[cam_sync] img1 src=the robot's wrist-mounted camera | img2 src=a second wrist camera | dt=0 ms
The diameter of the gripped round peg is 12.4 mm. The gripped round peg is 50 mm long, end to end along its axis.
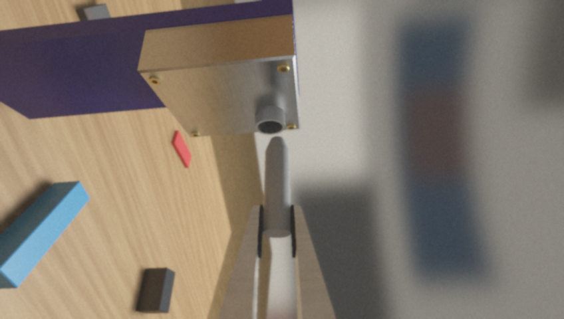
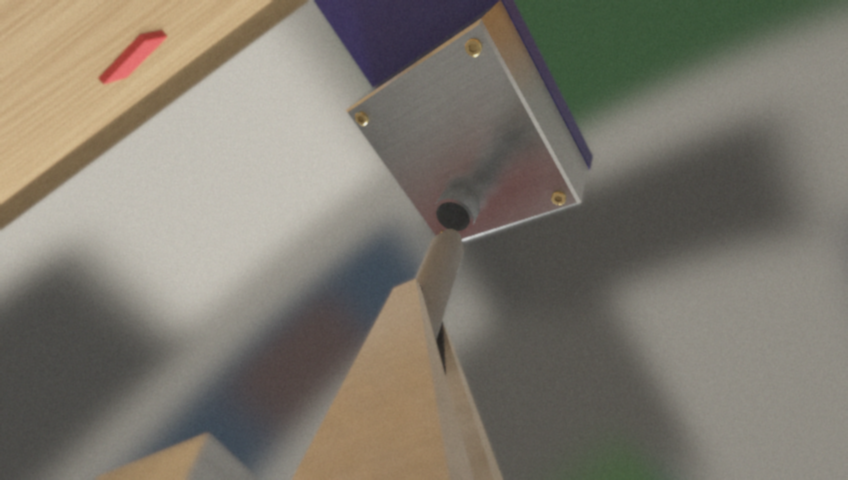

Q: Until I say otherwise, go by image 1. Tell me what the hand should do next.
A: Swing the gripped round peg's rear end 8.3 degrees away from the camera, pivoting on its tip. Shift the gripped round peg 3.7 mm left. Then slide it straight in.
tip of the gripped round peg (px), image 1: [277, 140]
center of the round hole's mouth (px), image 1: [270, 127]
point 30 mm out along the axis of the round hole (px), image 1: [271, 180]
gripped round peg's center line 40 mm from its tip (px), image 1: [276, 211]
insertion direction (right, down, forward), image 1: [-0.03, -0.91, 0.41]
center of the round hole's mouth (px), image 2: [452, 216]
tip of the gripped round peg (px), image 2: [451, 237]
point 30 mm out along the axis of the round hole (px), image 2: [424, 269]
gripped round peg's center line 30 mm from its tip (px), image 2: [431, 289]
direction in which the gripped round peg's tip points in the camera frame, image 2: [0.26, -0.55, 0.79]
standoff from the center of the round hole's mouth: 8.0 mm
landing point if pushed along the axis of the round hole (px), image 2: [458, 224]
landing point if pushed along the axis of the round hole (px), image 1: [277, 126]
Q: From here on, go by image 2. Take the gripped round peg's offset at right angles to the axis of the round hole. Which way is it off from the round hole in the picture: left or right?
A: Right
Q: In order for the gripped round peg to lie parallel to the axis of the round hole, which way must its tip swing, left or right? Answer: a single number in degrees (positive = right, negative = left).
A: 4.0
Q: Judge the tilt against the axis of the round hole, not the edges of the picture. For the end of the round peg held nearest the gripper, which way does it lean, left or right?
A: right
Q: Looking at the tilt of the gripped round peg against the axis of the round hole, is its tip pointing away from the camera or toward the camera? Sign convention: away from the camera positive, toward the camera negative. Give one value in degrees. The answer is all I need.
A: 7.5
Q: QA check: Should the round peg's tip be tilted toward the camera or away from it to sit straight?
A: The tip should be tilted 7.5° toward the camera.
